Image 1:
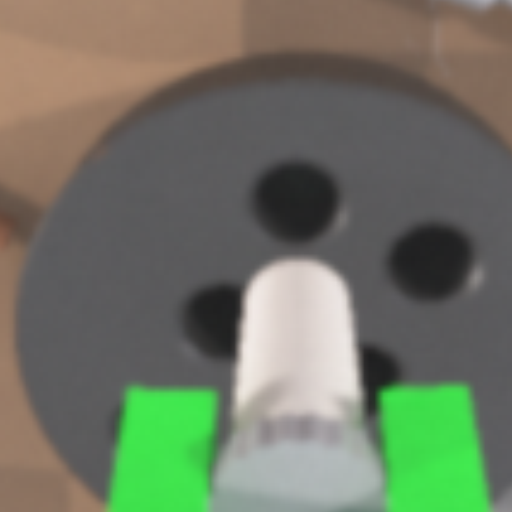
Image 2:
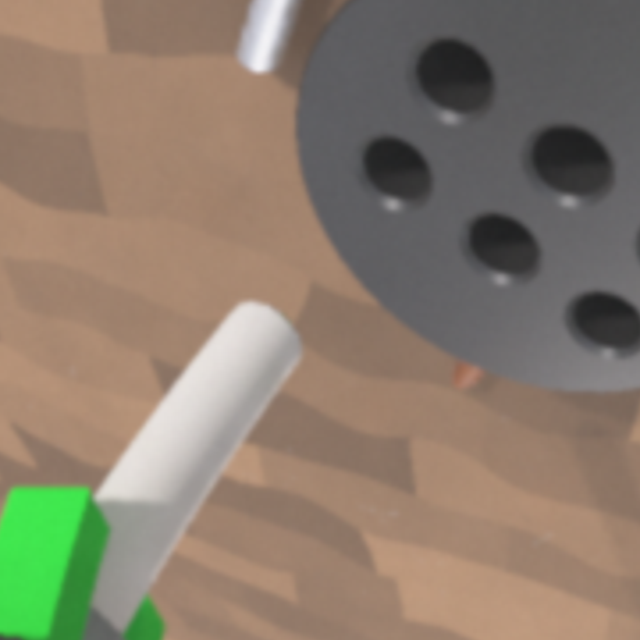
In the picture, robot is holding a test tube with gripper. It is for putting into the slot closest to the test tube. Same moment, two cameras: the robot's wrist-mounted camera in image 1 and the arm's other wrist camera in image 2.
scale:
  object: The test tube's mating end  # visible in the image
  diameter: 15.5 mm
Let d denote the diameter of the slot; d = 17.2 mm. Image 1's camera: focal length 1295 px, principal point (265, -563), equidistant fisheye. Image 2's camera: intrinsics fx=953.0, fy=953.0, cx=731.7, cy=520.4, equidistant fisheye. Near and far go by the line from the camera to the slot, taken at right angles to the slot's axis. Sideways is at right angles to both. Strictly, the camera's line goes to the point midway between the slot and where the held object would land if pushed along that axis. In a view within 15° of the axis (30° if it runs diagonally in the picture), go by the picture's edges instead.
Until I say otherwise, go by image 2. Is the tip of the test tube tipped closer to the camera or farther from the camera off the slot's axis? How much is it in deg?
0°

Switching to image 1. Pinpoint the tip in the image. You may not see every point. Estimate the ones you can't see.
(297, 302)

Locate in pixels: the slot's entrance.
(296, 206)

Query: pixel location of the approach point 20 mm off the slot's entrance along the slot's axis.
(296, 234)

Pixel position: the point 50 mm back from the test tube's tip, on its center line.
(298, 434)

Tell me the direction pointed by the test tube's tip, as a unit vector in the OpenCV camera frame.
[0.02, 0.31, 0.95]

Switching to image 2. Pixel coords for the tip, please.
(268, 331)

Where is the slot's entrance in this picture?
(392, 173)

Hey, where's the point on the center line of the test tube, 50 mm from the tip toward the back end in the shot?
(119, 544)

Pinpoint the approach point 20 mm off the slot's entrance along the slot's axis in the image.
(348, 224)

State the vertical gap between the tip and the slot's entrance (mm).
53.8 mm

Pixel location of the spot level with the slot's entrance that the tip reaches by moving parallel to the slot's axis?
(398, 174)

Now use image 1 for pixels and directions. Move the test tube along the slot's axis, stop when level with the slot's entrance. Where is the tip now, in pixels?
(296, 212)
